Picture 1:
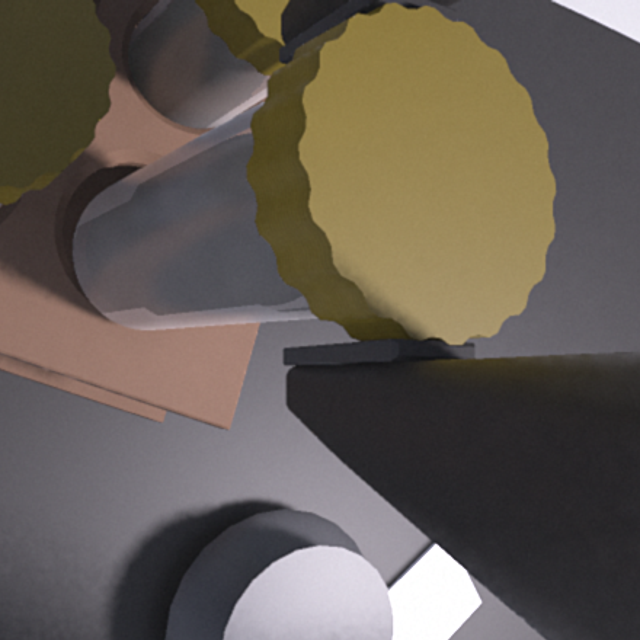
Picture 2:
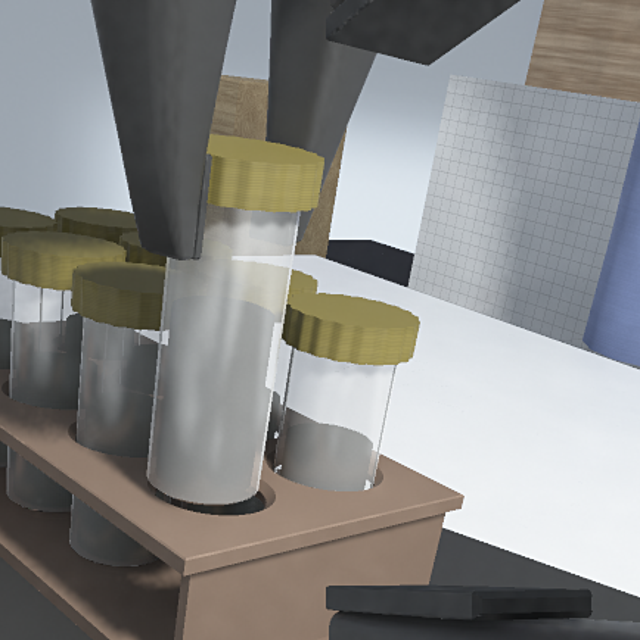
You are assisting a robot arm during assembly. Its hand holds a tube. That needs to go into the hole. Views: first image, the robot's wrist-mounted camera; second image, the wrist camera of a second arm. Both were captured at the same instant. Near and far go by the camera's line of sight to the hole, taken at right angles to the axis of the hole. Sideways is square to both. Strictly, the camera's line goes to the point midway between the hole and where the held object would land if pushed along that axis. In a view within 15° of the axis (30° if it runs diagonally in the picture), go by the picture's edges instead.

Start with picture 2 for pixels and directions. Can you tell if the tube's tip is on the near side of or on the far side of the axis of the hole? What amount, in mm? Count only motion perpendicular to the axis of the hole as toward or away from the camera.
Near side, 3.7 mm
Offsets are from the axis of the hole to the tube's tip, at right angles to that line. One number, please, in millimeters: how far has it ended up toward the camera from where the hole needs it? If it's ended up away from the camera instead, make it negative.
+3.7 mm
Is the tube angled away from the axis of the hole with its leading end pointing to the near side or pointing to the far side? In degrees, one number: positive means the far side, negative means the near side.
2
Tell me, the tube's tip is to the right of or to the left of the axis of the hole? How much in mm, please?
Left, 2.3 mm
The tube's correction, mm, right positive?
2.3 mm
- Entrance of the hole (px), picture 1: [139, 232]
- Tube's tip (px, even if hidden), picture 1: [144, 254]
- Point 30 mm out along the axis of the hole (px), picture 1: [210, 196]
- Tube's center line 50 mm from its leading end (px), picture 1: [300, 208]
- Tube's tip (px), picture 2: [202, 482]
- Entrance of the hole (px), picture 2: [211, 488]
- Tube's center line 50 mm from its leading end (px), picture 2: [228, 273]
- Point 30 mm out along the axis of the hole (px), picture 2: [227, 368]
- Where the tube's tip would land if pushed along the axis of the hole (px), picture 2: [201, 492]
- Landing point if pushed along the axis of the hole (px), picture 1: [138, 256]
